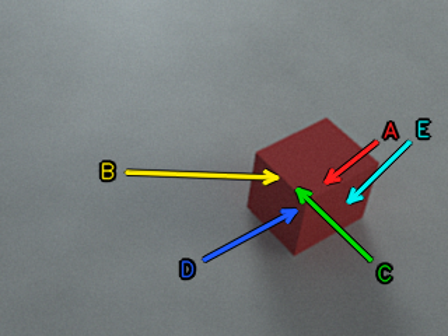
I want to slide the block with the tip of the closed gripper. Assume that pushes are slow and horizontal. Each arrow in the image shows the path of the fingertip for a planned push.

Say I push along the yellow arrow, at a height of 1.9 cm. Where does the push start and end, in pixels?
From [127, 172] to [276, 177]

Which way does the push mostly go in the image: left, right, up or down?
right

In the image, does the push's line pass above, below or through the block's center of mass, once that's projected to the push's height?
Through it

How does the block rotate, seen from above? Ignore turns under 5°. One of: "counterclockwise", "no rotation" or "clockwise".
no rotation
